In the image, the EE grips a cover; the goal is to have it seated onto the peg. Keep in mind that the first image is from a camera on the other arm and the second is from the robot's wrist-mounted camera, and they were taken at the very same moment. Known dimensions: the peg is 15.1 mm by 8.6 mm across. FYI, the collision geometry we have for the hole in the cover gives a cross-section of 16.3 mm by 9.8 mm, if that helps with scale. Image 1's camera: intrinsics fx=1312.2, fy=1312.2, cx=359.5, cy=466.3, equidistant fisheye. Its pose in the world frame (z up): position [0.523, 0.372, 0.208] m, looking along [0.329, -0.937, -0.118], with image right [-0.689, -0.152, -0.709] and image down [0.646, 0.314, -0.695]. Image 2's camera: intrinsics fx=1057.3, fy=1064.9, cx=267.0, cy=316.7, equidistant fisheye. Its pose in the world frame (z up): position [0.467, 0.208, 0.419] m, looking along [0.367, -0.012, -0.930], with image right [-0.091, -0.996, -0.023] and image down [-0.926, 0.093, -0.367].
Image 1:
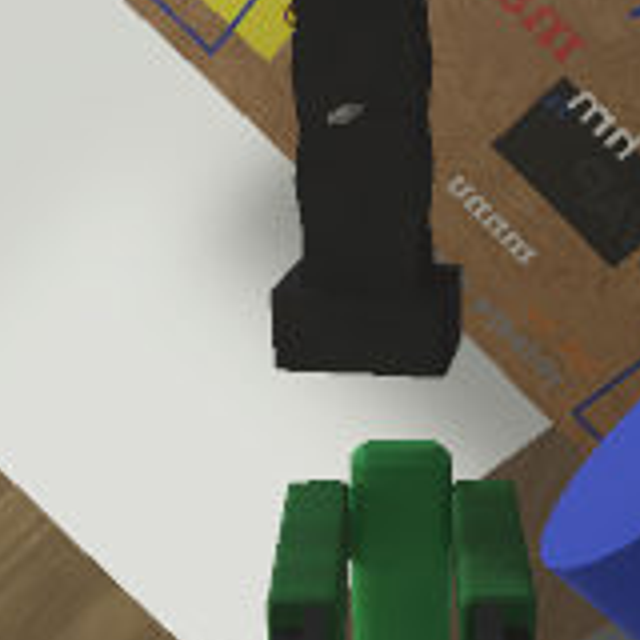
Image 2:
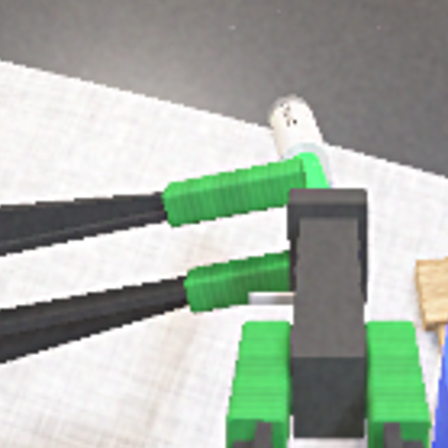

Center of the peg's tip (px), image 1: [400, 445]
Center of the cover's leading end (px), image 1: [370, 353]
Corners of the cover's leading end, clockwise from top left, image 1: [303, 330], [463, 337], [445, 379], [271, 371]
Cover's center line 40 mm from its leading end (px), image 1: [363, 76]
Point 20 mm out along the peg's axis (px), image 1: [399, 311]
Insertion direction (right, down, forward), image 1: [0.02, 0.95, 0.32]
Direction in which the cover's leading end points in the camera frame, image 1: [0.03, 0.91, 0.41]
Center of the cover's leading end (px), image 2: [328, 237]
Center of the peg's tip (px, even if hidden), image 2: [326, 235]
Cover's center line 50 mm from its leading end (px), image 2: [328, 326]
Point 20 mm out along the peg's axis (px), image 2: [334, 262]
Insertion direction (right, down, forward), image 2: [-0.05, -0.39, 0.92]
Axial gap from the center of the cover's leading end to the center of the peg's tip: 13.9 mm
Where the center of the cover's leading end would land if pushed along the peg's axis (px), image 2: [322, 219]
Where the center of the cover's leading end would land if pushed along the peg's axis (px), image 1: [372, 445]
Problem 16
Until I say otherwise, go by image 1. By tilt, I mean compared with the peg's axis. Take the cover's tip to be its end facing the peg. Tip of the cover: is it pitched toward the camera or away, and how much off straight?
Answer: Away, 6°
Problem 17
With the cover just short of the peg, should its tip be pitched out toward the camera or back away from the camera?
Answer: Out toward the camera
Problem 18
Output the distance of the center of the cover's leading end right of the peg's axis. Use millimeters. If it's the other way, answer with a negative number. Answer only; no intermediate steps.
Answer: -4.2
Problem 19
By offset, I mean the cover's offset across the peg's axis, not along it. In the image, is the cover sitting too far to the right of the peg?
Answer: No
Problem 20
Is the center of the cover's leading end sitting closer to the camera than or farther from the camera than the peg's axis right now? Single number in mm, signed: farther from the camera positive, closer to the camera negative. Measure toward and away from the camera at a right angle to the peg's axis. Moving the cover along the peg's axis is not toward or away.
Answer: -0.1
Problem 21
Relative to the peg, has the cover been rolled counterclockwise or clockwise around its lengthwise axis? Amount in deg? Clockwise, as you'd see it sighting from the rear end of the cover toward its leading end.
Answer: Clockwise, 11 degrees
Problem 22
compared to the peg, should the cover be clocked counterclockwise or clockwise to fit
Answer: counterclockwise
